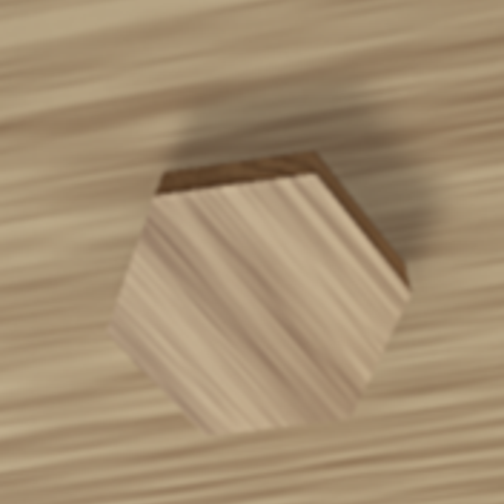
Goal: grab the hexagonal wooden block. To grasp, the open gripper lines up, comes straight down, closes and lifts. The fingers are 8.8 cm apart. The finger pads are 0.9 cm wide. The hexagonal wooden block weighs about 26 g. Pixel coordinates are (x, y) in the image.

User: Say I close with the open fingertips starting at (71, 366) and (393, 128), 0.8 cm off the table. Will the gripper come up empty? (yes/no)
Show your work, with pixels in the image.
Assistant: Way in: clear.
The fingers overlap it by 0.8 cm from their tips.
Width at the pads: 5.5 cm
Once gripped, the pads press on it head-on.
Weight: about 26 g
Center of mass: (258, 297), 1.2 cm horizontally from the middle of where it's gripped
The pads can hold that.
Answer: no
